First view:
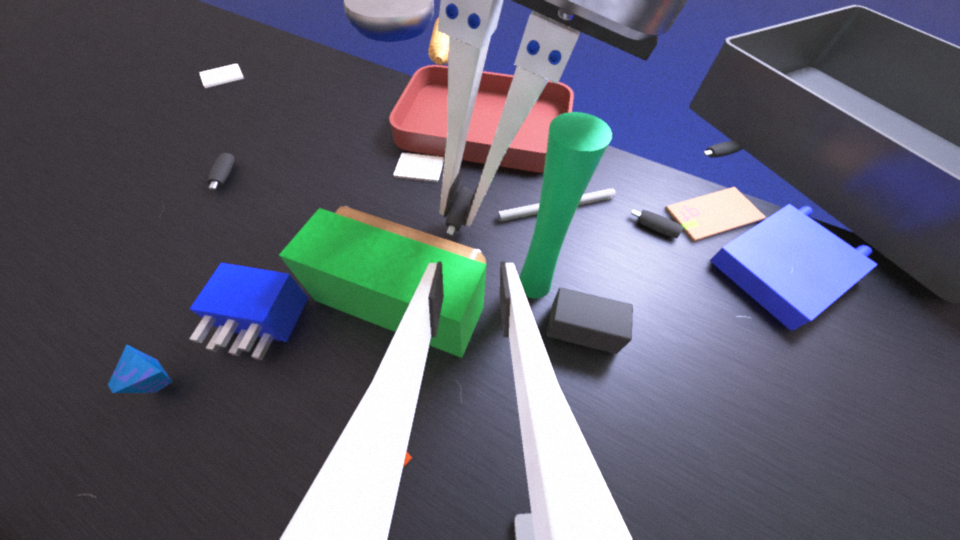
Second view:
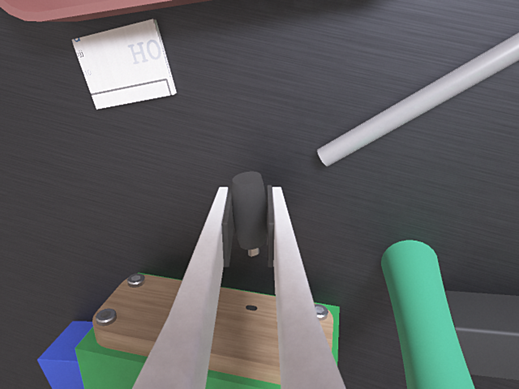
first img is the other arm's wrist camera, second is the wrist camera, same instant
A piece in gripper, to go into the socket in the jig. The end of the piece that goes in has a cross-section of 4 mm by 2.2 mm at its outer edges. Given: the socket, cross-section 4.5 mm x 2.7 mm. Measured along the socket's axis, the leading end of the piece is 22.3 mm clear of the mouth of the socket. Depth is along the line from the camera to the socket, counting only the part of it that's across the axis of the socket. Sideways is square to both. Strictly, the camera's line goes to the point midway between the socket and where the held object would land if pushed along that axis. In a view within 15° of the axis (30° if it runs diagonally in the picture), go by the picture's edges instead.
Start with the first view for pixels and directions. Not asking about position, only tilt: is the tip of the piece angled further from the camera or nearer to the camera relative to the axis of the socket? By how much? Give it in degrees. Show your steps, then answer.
Tip at (449, 234)
30 mm back along its center line: (465, 193)
If it were straight, that would be at (468, 199)
The difference has a component of 4.9 px nearer to the camera
At about 1.05 px/mm, that's 4.9 / 1.05 = 4.7 mm
Its rear end leans asin(4.7 / 30) = 9° that way, so its tip points further from the camera
=> 9° further
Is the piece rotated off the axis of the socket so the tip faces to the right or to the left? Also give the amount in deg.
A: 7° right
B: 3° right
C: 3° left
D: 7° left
A
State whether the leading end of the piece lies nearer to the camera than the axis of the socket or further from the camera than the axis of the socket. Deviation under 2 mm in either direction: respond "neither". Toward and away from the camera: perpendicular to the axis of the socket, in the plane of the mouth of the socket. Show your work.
The first view: tip at (449, 234), socket at (433, 260)
The second view: tip at (253, 253), socket at (251, 307)
Let g be the gap along the axis, d the offset away from the first view's camera, and s the offset to the right in the first view
s ≈ 0.6 mm
In the first view it looks 18.2 mm out along the axis: 0.88 g - 0.48 d = 18.2
In the second view it looks 18.6 mm out along the axis: 0.74 g + 0.66 d + 0.1 s = 18.6
Solving: g = 22.3 mm, d = 3.0 mm
=> further
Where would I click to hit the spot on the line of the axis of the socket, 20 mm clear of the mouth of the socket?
(448, 234)
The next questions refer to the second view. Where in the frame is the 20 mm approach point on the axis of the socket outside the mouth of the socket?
(252, 263)
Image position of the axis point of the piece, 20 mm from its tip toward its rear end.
(249, 209)
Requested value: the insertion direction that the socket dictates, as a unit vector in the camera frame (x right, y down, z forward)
[-0.03, 0.90, 0.43]
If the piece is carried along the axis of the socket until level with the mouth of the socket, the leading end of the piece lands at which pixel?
(252, 302)
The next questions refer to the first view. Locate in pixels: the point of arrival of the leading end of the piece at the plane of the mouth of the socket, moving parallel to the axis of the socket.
(433, 263)
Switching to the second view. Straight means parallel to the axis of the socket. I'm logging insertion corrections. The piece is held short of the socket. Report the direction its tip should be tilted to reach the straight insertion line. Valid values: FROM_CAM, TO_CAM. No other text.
TO_CAM
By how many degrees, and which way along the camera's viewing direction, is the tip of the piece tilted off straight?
10° away from the camera
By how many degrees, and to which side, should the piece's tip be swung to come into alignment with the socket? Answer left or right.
5 degrees, left
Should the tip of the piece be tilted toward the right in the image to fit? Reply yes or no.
no
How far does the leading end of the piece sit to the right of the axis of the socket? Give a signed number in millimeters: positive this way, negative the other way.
+0.2
